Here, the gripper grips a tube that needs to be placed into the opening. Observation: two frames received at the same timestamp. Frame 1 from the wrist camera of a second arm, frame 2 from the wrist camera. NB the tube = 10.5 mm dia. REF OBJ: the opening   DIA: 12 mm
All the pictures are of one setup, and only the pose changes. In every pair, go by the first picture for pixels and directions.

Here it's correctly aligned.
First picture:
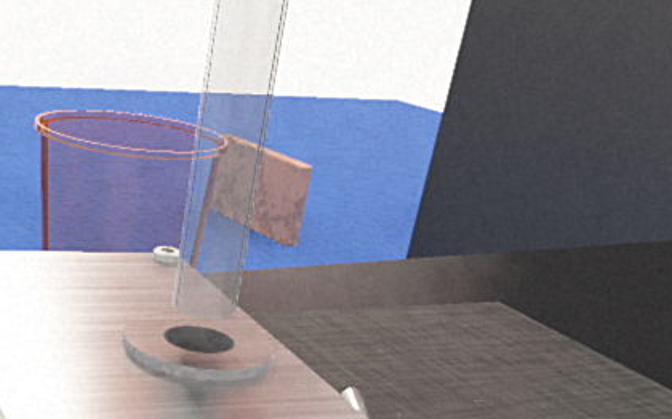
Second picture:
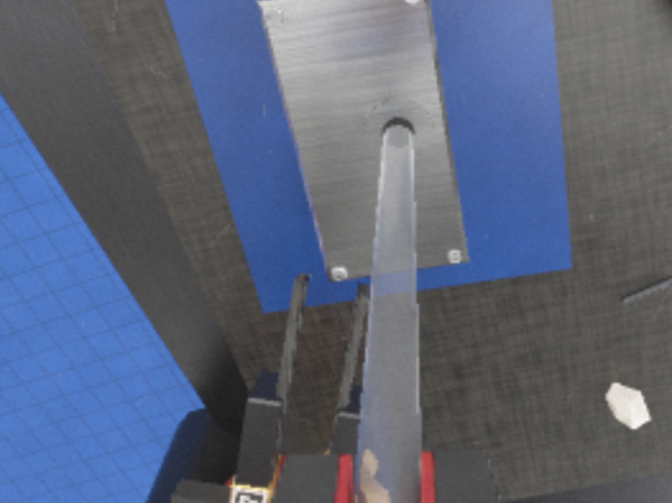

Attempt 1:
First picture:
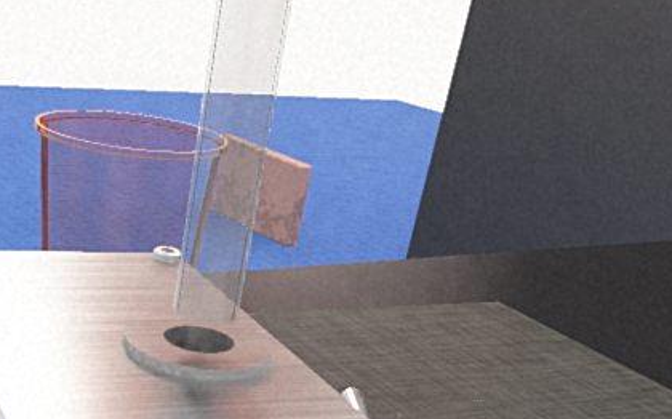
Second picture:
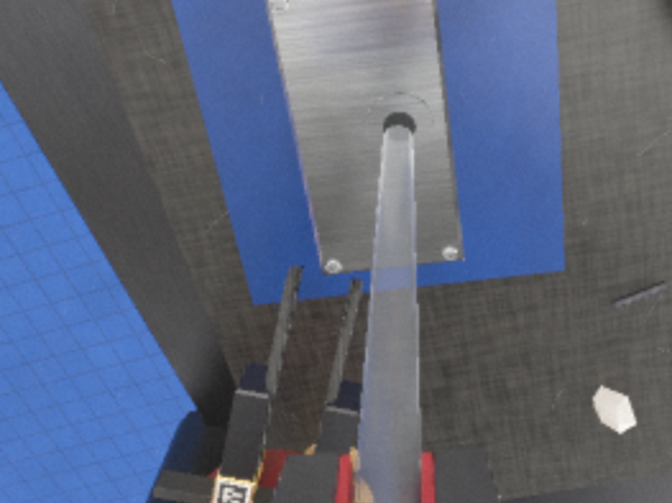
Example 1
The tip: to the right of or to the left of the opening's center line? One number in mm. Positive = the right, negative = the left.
0

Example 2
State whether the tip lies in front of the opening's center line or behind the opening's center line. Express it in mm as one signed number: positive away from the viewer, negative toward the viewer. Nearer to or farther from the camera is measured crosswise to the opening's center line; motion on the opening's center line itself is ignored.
-2

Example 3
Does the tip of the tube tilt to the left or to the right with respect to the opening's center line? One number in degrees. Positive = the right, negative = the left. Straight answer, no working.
0

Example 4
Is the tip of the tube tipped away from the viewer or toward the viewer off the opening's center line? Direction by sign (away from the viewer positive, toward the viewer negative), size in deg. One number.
0

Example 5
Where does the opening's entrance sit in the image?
(199, 339)

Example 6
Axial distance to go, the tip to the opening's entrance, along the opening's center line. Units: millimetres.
5 mm

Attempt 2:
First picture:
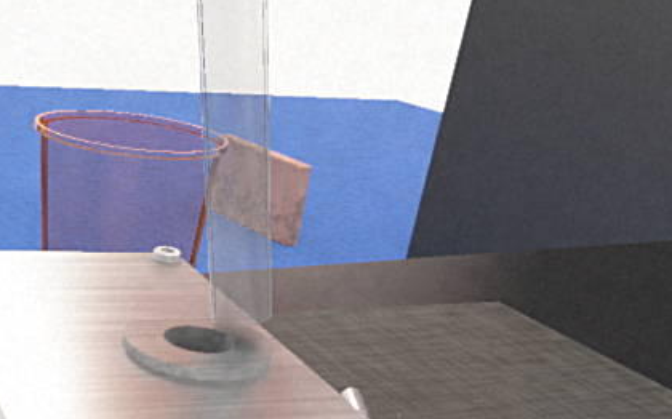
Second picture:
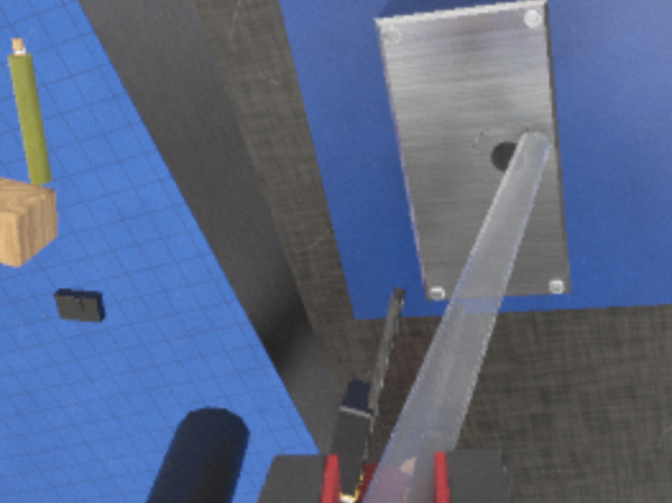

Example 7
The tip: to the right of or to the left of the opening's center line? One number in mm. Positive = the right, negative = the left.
7

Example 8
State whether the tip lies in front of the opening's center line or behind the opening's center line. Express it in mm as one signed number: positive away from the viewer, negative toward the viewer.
9

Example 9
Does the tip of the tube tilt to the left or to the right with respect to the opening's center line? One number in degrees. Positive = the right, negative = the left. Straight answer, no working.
11

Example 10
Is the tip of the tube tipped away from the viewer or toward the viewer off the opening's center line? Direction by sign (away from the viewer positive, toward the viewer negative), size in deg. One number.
4

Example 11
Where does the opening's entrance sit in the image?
(199, 339)

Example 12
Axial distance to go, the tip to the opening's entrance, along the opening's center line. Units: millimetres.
2 mm

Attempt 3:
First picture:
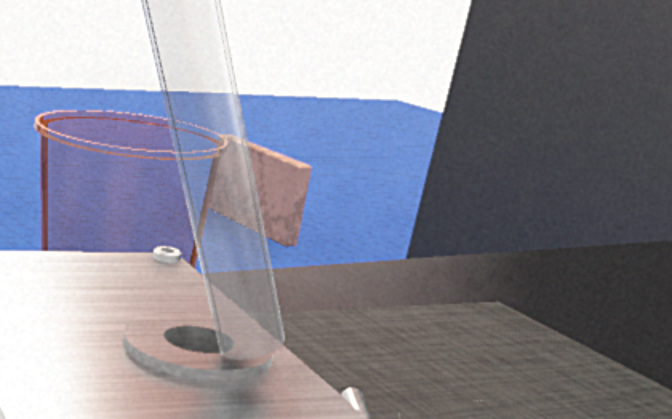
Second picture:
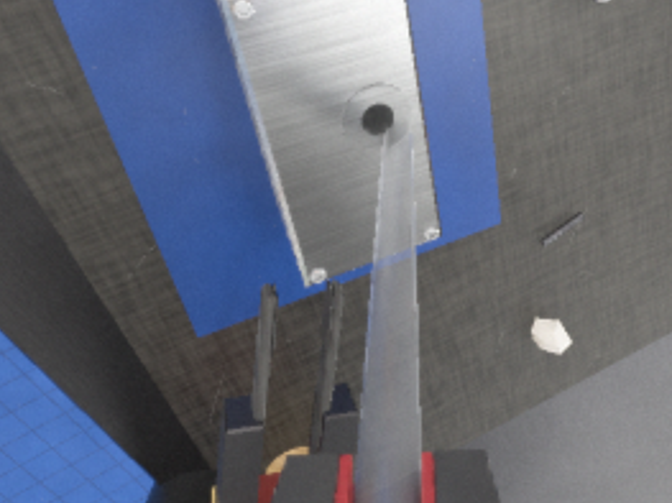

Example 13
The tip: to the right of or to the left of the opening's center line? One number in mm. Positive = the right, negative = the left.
9

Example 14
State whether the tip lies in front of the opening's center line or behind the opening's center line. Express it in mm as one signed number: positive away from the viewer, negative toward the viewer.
-5

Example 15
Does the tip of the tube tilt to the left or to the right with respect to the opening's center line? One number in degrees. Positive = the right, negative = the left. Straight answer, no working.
20

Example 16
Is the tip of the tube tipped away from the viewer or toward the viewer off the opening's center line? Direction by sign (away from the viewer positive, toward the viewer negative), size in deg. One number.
4

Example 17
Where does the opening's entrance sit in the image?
(199, 339)

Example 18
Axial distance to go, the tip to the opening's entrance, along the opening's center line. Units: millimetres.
3 mm

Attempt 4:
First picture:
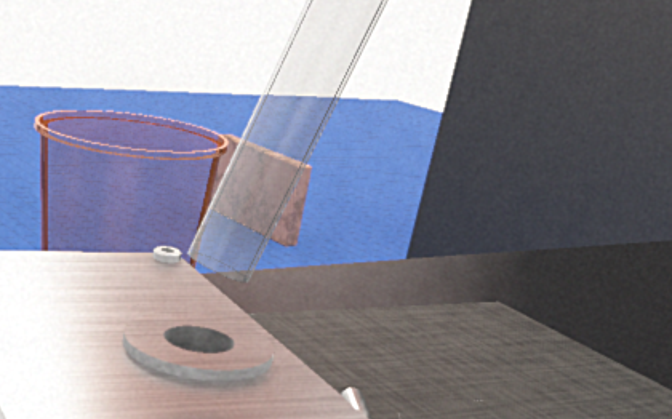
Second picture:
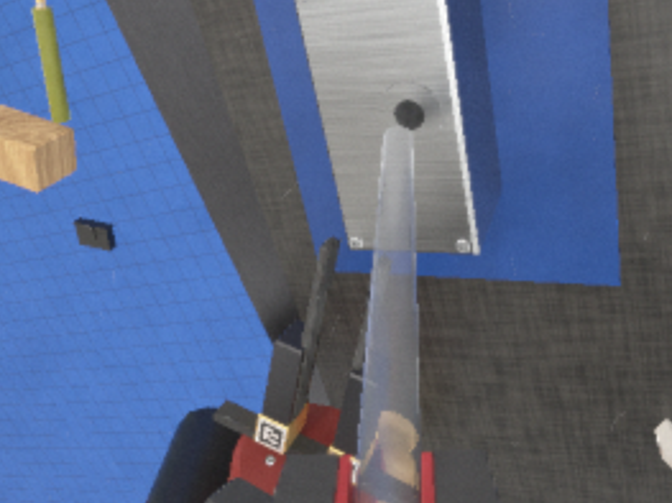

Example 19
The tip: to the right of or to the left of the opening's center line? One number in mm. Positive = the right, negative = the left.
1

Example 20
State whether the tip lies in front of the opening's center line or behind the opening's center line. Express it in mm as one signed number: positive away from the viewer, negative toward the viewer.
-3

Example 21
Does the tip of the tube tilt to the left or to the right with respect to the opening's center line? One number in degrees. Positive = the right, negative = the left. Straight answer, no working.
-17

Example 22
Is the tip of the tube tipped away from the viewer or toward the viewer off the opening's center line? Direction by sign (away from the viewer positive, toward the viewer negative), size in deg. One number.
-6

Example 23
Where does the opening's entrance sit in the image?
(199, 339)

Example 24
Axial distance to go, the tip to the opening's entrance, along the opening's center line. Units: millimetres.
14 mm
